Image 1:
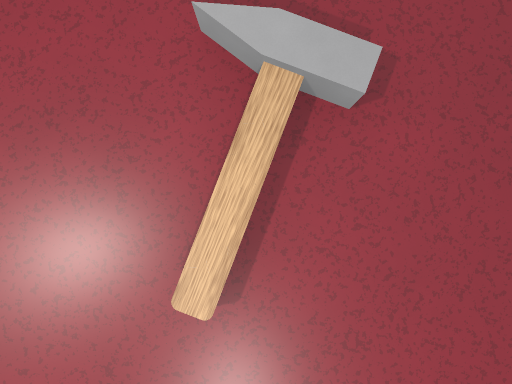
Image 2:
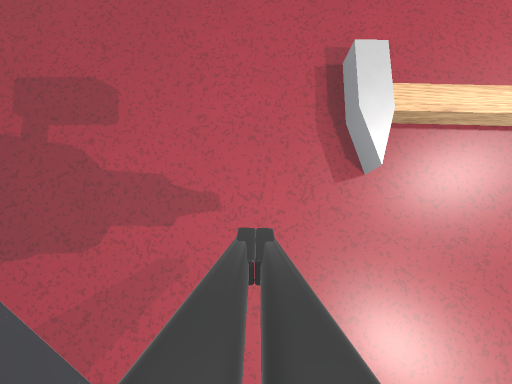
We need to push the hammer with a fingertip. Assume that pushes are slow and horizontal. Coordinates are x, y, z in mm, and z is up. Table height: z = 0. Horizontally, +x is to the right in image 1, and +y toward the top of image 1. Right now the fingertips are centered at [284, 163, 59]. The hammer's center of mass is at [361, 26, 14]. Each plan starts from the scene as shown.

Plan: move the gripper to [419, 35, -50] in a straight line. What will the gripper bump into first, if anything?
The table

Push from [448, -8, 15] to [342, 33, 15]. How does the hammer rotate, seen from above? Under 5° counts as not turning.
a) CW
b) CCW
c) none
c

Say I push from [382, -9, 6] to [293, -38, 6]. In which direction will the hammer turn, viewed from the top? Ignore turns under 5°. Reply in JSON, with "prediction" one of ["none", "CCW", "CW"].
{"prediction": "CW"}

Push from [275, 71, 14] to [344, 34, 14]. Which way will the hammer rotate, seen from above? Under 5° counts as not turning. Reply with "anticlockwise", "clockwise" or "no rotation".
no rotation

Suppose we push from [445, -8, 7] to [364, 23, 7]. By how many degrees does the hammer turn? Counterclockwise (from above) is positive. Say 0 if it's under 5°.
0

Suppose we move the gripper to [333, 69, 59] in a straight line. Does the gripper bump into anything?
No.
